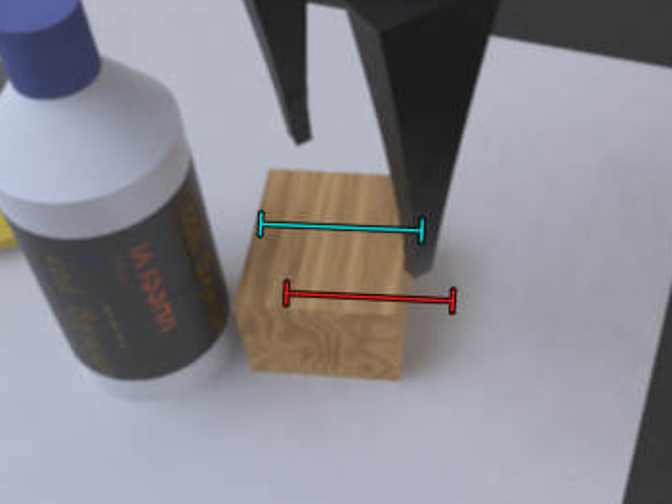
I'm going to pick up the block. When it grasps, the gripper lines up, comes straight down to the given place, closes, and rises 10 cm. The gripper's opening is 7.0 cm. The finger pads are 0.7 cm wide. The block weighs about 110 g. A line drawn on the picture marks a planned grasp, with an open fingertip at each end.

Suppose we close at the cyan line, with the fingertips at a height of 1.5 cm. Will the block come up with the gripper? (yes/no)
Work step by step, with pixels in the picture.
Open fingertips: (260, 224) and (421, 230)
Way in: clear.
The fingers overlap it by 2.8 cm from their tips.
Width at the pads: 6.0 cm
Once gripped, the pads press on it head-on.
Weight: about 110 g
Center of mass: (333, 273), 3.1 cm horizontally from the middle of where it's gripped
The pads can hold that.
Answer: yes
